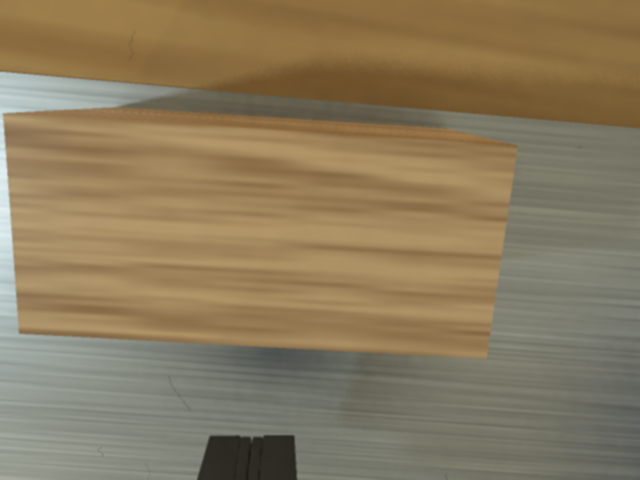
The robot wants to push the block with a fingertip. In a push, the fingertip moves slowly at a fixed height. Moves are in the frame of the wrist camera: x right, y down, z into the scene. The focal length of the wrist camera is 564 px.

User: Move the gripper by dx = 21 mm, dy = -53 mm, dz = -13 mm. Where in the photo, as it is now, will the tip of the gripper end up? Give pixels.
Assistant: (390, 142)

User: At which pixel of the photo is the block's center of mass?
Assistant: (270, 212)

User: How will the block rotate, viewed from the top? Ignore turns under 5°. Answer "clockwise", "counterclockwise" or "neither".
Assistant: counterclockwise

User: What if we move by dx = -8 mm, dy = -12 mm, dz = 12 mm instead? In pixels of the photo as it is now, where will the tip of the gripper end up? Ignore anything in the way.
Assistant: (218, 380)

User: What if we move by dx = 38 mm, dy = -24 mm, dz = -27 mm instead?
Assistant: (552, 362)

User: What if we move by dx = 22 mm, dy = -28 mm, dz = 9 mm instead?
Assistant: (381, 297)
